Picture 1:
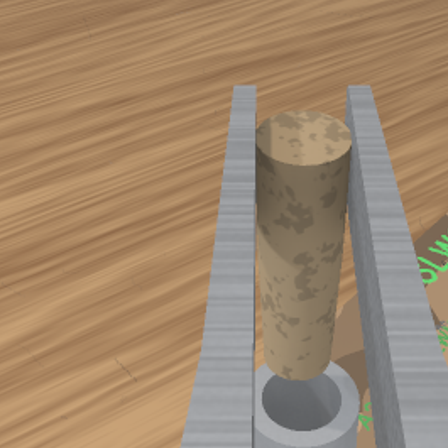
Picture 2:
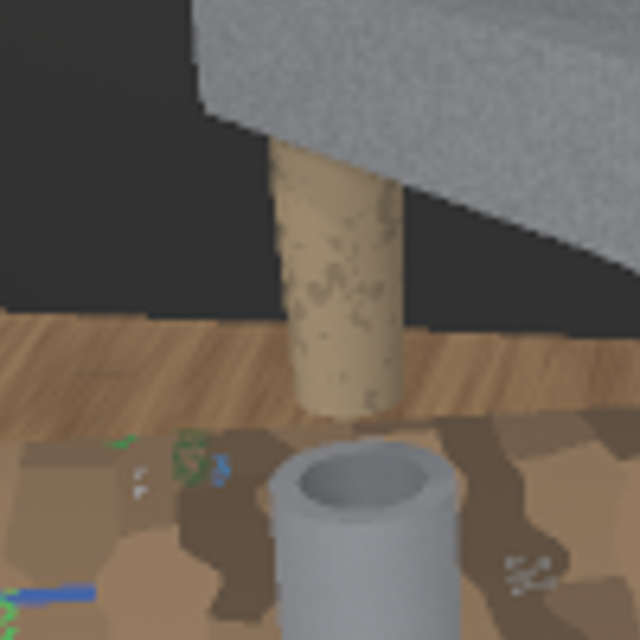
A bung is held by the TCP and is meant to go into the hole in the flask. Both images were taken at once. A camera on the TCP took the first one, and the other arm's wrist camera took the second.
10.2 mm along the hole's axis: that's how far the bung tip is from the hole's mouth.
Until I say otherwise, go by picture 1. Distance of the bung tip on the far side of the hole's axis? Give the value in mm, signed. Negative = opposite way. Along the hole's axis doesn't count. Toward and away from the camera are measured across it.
0.3
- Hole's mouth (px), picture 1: (301, 398)
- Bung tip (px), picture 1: (297, 354)
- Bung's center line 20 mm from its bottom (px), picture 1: (299, 263)
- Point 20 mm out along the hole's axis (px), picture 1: (304, 313)
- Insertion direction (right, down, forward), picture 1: [0.00, 0.85, 0.52]
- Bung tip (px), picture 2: (349, 395)
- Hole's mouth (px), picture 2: (363, 480)
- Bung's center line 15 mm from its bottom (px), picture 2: (342, 261)
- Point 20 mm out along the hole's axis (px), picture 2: (353, 306)
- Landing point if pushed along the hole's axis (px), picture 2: (354, 482)
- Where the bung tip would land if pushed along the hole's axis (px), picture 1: (296, 396)
